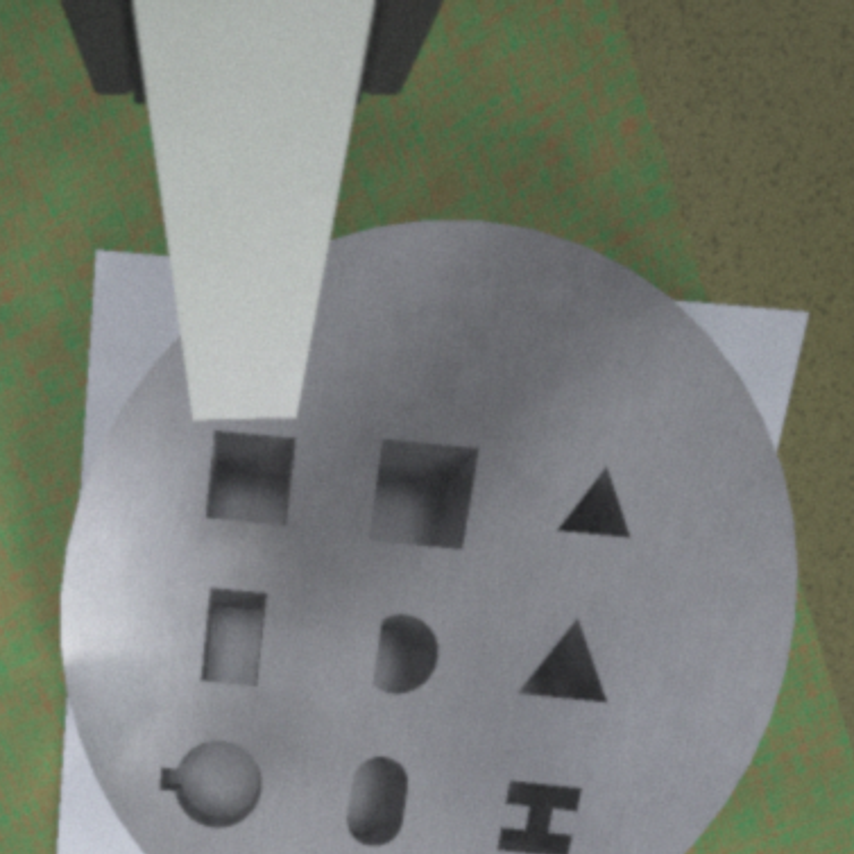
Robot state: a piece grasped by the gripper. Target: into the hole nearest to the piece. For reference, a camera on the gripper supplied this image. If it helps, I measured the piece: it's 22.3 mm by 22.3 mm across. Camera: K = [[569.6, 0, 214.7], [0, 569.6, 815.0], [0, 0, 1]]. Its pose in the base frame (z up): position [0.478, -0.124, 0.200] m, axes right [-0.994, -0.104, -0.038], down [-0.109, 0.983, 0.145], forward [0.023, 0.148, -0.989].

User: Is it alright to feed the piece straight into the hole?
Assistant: No. Roll the piece 6.1 degrees clockwise, as seen from its back end. Move the piece 2.4 mm right and 8.1 mm to the near side. Then push it straight in.
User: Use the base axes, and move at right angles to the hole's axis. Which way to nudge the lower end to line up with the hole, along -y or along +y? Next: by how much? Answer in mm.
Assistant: +y, 7.9 mm
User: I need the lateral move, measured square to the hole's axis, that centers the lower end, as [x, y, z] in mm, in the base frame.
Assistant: [-3.0, 7.9, 0.0]
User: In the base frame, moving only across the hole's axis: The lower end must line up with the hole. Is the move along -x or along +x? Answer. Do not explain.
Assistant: -x
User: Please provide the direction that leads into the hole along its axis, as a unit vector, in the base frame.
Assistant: [0.00, 0.00, -1.00]
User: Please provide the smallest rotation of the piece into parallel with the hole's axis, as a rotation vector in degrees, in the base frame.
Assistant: [0, 0, 0]
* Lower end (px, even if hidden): (244, 365)
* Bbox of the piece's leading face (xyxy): [197, 311, 292, 417]
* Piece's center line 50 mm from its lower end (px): (249, 117)
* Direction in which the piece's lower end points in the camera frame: [0.04, -0.14, 0.99]
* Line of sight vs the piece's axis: 30.0 degrees
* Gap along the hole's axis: 35.6 mm
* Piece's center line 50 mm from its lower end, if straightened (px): (249, 117)
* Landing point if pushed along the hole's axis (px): (242, 447)
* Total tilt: 0.0 degrees
